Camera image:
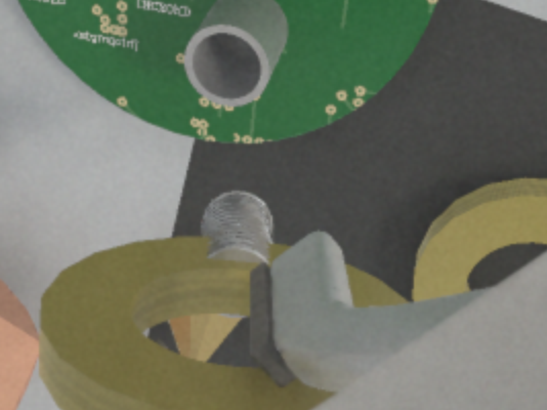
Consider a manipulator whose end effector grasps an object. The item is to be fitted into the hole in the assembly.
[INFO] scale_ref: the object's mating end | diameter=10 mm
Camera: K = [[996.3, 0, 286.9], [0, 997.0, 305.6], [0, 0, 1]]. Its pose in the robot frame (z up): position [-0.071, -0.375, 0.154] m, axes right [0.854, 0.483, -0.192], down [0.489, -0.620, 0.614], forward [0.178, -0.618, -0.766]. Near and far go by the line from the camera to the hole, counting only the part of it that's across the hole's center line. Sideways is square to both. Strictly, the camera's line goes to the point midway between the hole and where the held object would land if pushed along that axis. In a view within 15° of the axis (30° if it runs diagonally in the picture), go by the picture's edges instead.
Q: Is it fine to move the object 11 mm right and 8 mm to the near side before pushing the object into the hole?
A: Not yet. That move goes the wrong way. Swing the object's tail end 7° left and 16° to the far side, pivoting on its tip. Shift the object 11 mm left and 8 mm to the near side. Then push it straight in.
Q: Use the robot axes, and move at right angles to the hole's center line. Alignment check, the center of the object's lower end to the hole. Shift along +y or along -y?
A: +y
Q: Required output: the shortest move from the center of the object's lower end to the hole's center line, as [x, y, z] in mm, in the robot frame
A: [-11.7, 6.8, 0.0]
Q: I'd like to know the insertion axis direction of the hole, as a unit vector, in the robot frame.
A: [0.00, 0.00, -1.00]
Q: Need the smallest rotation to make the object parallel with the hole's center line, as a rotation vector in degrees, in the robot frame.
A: [17, -5, 0]
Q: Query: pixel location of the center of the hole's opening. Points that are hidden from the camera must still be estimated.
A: (226, 66)
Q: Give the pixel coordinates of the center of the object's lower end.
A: (237, 223)
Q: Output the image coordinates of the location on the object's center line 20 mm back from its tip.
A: (235, 285)
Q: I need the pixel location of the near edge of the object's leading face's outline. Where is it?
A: (251, 193)
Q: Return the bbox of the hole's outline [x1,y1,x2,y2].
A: [192, 32, 261, 99]
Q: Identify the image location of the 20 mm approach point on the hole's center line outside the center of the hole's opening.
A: (191, 130)
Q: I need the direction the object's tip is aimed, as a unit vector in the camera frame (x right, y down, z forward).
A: [-0.03, -0.45, 0.89]
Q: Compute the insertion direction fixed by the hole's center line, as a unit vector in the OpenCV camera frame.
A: [0.19, -0.61, 0.77]
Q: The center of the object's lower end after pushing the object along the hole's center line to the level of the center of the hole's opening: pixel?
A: (272, 139)
